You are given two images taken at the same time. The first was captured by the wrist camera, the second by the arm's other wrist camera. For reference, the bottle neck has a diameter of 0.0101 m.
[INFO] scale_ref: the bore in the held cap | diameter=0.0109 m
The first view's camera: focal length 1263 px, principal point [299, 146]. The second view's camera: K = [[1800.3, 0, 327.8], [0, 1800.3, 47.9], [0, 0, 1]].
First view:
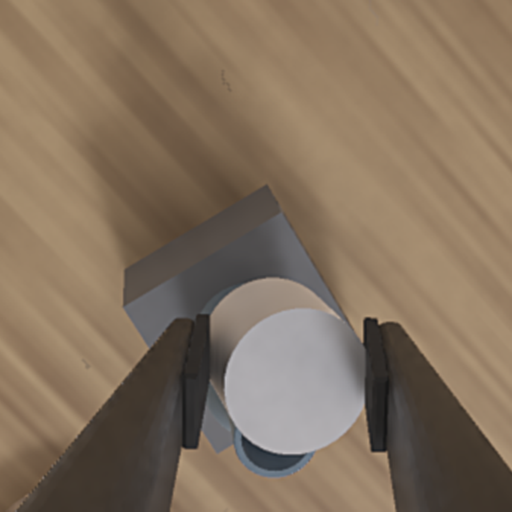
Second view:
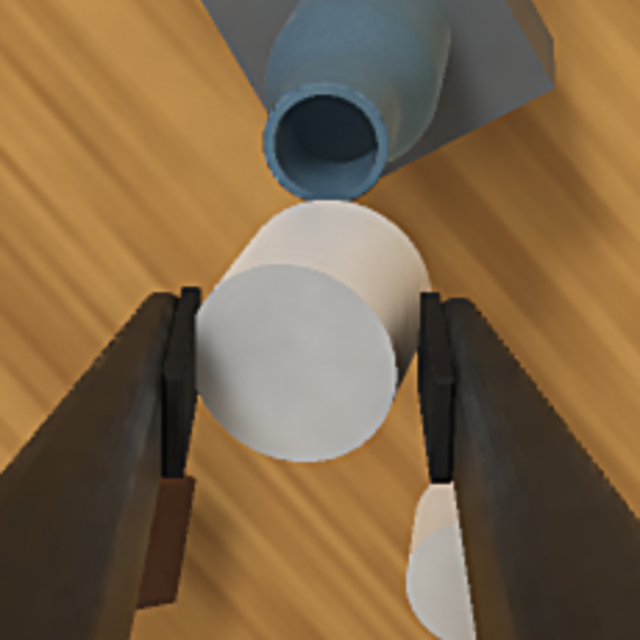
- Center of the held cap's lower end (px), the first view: [268, 344]
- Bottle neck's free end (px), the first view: [276, 437]
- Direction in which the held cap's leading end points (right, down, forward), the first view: [-0.25, -0.13, 0.96]
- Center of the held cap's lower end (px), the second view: [336, 290]
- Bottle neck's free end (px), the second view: [325, 145]
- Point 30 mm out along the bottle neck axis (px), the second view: [267, 282]
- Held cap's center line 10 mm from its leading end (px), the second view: [304, 343]
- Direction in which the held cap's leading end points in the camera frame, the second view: [0.24, -0.26, 0.93]
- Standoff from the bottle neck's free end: 1 mm
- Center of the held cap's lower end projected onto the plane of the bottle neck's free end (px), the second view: [338, 285]
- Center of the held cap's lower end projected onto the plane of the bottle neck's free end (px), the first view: [267, 341]
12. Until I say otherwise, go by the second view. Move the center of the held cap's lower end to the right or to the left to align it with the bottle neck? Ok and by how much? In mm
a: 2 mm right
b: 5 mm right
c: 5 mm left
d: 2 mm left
c
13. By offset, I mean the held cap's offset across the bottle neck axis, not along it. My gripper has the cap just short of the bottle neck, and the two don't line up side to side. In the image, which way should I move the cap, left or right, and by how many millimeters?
Left, 5 mm
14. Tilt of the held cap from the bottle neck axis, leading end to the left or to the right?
Right
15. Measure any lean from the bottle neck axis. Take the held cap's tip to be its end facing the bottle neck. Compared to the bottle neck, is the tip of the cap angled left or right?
Right.
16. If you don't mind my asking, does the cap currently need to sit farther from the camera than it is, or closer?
closer
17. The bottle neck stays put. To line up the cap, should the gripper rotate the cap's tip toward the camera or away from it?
Rotate the tip 4° away from the camera.
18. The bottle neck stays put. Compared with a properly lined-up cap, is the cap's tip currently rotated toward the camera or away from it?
The tip is rotated 4° toward the camera.
